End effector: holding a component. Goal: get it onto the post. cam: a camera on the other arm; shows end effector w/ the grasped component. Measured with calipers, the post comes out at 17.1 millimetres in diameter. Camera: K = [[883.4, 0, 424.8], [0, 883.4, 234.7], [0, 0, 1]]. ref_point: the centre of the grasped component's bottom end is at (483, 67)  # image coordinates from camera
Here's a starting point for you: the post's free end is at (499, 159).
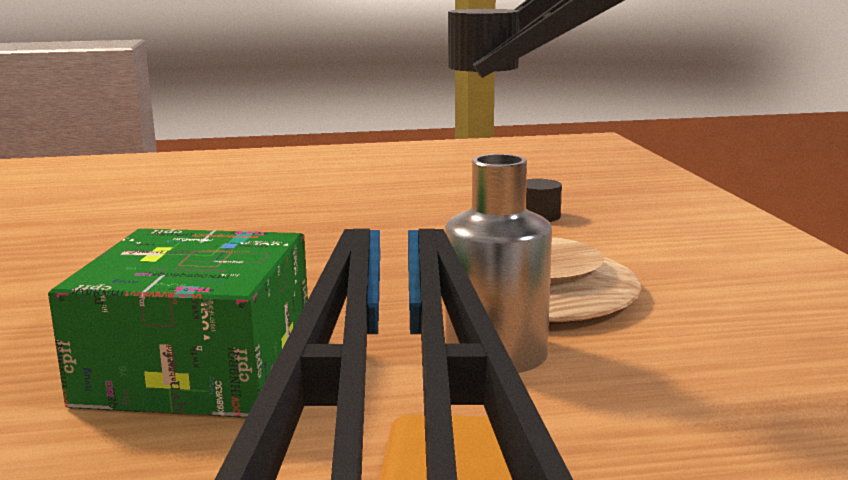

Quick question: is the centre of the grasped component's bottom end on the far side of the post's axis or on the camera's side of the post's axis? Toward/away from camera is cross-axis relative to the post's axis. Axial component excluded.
Far side

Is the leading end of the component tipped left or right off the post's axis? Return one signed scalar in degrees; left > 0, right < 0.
0.0

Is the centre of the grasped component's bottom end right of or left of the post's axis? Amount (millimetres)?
Left, 5.4 mm

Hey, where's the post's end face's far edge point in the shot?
(499, 153)

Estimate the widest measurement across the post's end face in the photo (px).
55 px

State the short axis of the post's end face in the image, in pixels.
12 px

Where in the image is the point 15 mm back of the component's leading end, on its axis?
(483, 17)

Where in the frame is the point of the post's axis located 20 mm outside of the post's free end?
(500, 95)

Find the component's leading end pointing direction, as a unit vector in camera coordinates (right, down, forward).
[0.01, 0.95, 0.31]

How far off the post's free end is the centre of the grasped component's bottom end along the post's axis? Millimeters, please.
27.6 mm

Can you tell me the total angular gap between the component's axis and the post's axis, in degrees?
0.0°

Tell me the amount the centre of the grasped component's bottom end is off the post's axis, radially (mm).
7.9 mm
